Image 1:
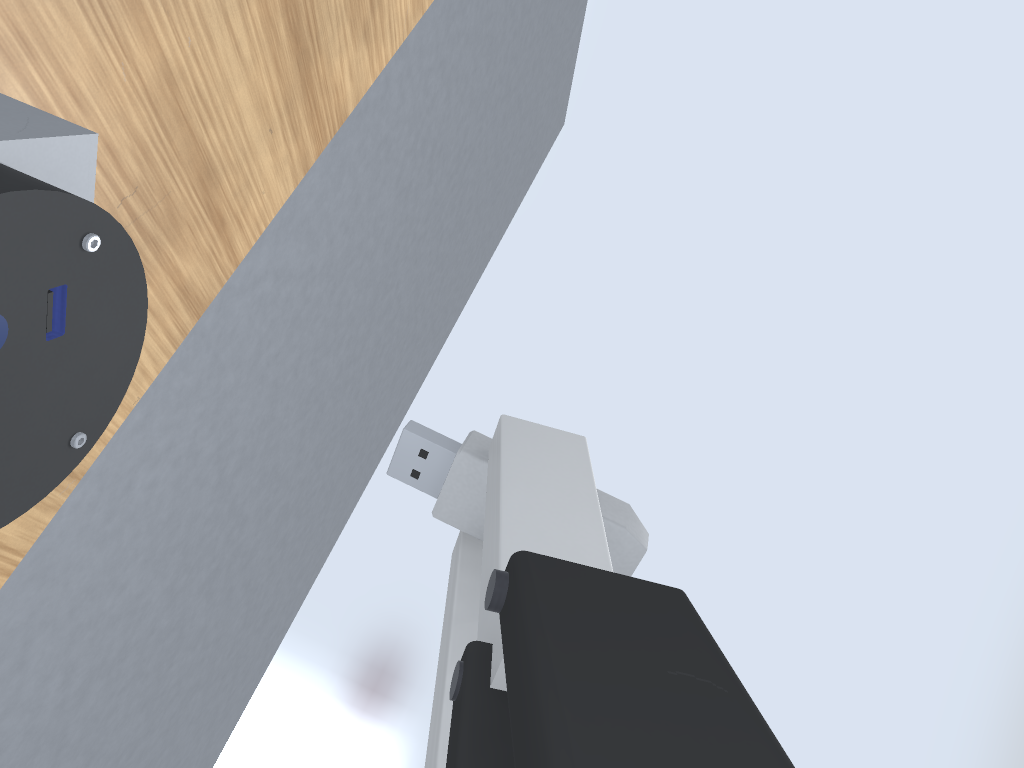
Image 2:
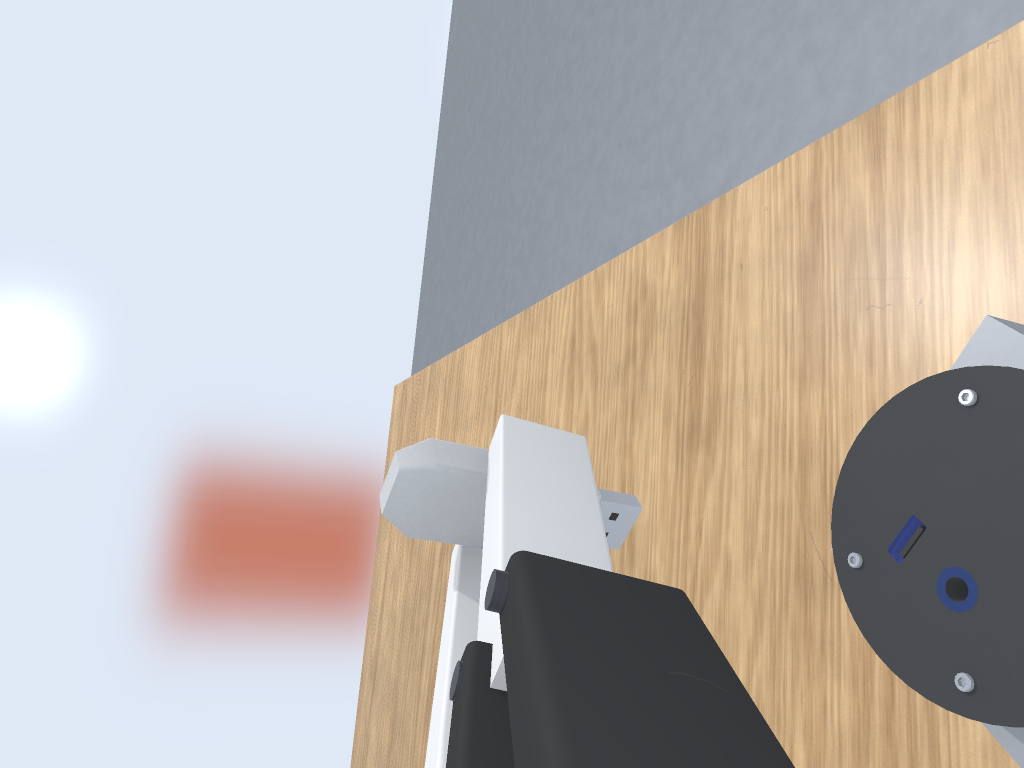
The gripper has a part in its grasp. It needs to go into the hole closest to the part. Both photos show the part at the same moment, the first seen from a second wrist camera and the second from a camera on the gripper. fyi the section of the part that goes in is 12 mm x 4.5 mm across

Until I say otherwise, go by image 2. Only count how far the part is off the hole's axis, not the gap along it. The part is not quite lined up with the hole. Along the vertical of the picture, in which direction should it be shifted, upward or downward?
Upward
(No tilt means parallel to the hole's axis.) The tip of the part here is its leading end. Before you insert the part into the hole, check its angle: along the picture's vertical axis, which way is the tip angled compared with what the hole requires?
Down
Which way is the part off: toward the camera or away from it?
Away from the camera, 3.0 mm.
